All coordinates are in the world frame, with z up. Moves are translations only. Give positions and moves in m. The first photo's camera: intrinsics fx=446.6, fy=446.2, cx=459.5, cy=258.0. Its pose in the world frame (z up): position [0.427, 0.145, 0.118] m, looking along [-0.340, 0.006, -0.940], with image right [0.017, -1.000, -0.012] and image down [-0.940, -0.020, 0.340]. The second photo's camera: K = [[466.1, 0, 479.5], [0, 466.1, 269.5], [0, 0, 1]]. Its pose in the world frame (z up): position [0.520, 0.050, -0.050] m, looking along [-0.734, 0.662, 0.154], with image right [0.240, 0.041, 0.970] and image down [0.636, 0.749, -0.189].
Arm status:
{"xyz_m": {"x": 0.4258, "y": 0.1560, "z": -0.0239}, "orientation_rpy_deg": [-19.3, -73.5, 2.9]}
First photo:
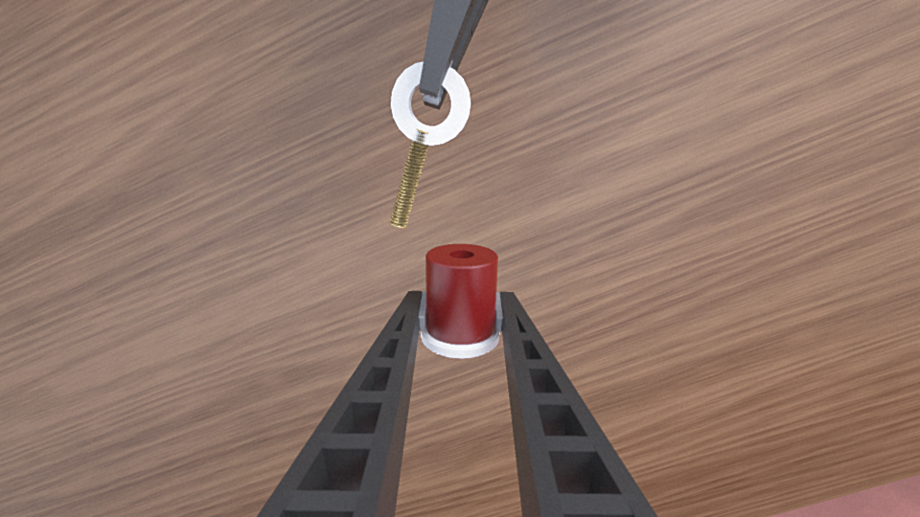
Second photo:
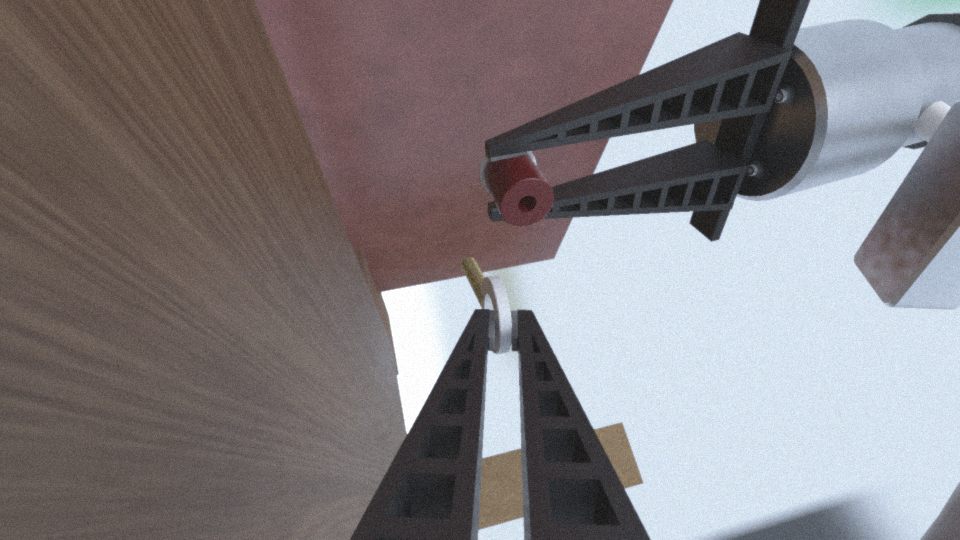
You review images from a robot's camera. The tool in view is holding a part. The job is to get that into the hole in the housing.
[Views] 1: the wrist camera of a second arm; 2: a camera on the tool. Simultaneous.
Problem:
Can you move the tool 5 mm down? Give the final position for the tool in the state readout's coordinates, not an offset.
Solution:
{"x": 0.4258, "y": 0.1560, "z": -0.0289}

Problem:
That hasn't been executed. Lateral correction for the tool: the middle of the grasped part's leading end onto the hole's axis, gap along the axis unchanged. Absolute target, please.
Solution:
{"x": 0.4258, "y": 0.1343, "z": -0.0003}
